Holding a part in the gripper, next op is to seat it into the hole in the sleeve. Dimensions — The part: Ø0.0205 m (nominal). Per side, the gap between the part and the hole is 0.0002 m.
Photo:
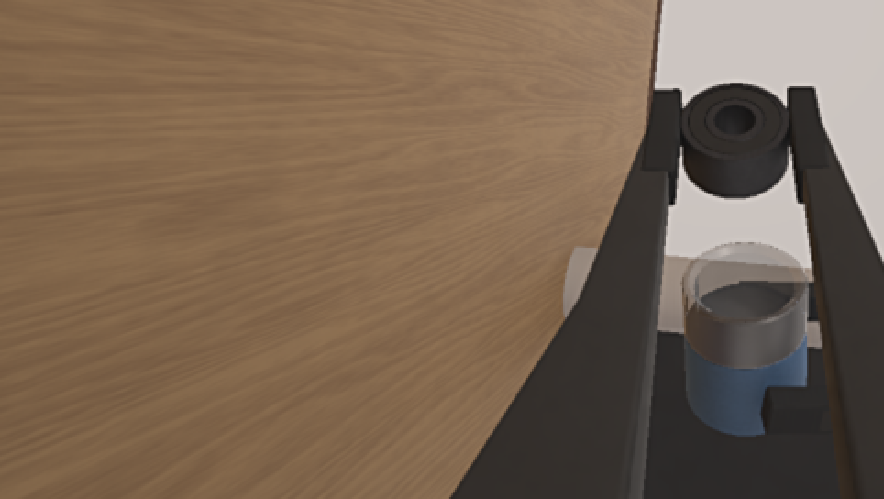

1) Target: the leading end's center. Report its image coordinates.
(735, 157)
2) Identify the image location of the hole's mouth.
(744, 279)
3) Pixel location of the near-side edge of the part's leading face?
(735, 199)
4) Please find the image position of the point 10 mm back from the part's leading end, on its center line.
(734, 120)
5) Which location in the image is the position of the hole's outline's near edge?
(745, 314)
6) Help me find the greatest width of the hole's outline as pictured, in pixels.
101
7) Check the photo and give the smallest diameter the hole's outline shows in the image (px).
66
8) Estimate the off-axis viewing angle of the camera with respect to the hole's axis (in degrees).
51
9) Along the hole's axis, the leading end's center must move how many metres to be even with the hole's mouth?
0.0313 m
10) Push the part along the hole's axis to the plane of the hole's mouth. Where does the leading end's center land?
(737, 291)
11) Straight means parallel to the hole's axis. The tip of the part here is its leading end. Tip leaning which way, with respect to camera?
Away from the camera.
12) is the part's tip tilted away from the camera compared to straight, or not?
yes
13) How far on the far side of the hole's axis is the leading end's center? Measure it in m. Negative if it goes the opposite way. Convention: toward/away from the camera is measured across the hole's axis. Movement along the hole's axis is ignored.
-0.0036
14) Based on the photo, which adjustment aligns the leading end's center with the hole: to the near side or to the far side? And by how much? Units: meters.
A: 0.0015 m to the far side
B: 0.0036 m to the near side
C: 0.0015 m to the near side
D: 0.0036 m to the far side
D
